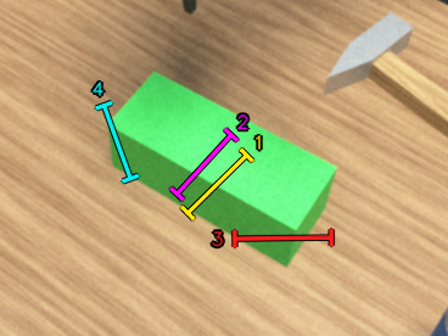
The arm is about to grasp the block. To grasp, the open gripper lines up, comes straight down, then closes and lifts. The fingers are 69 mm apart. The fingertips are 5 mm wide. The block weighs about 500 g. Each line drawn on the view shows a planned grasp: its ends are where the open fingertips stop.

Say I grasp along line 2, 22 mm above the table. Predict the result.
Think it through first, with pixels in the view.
Open fingertips: (177, 193) and (231, 134)
Way in: clear.
The fingers overlap it by 36 mm from their tips.
Width at the pads: 61 mm
Once gripped, the pads press on it about 5° from head-on.
Weight: about 500 g
Center of mass: (218, 166), 14 mm horizontally from the middle of where it's gripped
The pads can hold that.
Answer: It's held firmly, and lifts cleanly.
